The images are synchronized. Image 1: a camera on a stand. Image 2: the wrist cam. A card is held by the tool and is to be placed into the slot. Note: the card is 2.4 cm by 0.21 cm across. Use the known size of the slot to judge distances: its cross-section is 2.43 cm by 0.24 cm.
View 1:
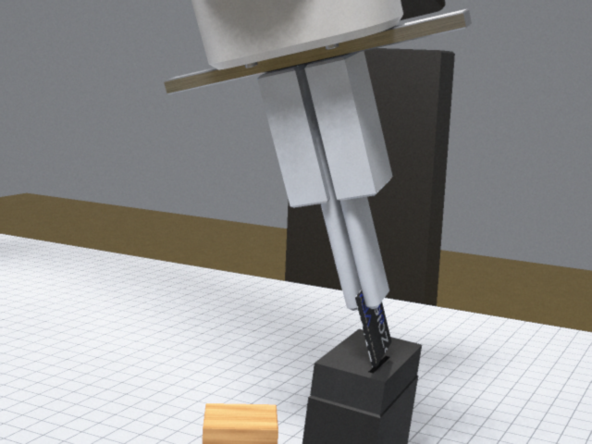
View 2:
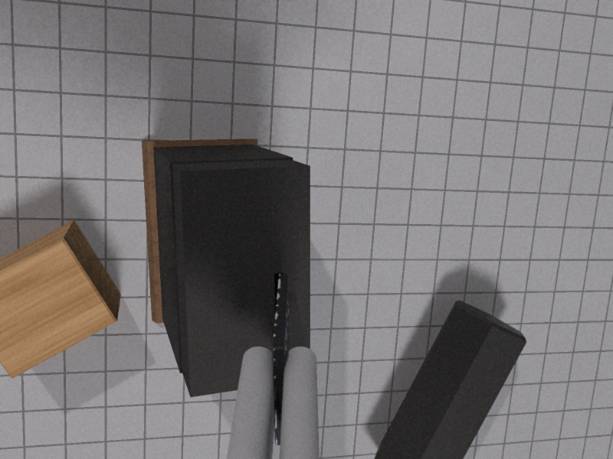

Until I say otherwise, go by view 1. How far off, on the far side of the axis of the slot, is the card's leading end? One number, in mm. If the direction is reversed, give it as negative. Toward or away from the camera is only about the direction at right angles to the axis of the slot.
1.7
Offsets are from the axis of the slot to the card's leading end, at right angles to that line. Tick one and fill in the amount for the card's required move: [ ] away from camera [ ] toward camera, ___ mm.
Toward camera, 1.7 mm
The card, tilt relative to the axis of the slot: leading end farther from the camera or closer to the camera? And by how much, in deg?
5° farther
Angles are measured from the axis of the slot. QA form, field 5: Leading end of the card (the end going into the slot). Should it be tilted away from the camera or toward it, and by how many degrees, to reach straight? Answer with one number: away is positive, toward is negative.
-5°
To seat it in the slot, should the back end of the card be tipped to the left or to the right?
right
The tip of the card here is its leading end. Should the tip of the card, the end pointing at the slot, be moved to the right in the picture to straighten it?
No
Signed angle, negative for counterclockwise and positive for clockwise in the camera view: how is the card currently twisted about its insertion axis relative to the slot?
-2°
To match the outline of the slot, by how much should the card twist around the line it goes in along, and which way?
Clockwise, 2°.
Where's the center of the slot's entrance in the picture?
[379, 364]
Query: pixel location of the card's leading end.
[382, 354]
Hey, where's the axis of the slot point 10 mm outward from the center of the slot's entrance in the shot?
[382, 342]
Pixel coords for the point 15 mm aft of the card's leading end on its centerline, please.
[374, 322]
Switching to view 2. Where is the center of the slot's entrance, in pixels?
[279, 318]
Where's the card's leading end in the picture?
[284, 317]
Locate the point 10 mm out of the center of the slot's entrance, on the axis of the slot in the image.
[291, 332]
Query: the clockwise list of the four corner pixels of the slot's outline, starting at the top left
[274, 273], [283, 272], [284, 362], [275, 363]
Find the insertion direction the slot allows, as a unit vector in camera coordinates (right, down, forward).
[-0.32, -0.21, 0.92]
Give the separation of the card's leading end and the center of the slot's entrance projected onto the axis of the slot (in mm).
4.0
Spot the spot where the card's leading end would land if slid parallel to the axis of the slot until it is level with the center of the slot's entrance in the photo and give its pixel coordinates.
[279, 312]
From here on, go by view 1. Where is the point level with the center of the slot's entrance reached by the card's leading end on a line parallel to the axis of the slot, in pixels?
[381, 363]
